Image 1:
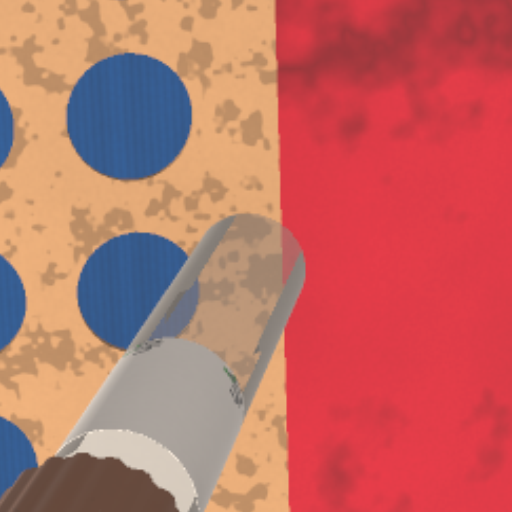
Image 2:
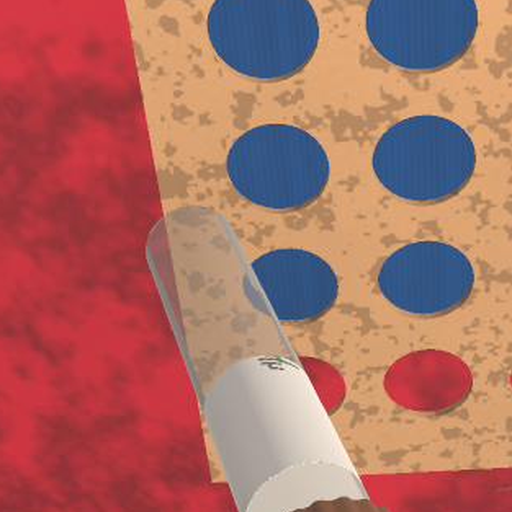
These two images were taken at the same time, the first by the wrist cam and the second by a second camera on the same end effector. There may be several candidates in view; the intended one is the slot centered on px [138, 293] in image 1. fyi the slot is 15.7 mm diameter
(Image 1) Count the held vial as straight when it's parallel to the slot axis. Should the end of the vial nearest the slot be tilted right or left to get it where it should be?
left
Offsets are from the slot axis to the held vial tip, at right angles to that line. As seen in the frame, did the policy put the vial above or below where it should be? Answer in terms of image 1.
Above
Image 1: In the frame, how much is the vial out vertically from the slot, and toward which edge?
5.9 mm, toward the top edge
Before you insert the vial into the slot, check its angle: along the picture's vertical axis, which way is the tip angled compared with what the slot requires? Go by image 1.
Up
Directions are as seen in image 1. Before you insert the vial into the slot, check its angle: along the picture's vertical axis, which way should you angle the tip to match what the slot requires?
Down
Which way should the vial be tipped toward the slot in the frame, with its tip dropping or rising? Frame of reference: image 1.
dropping
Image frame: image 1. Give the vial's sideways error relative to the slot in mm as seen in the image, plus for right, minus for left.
+12.8 mm
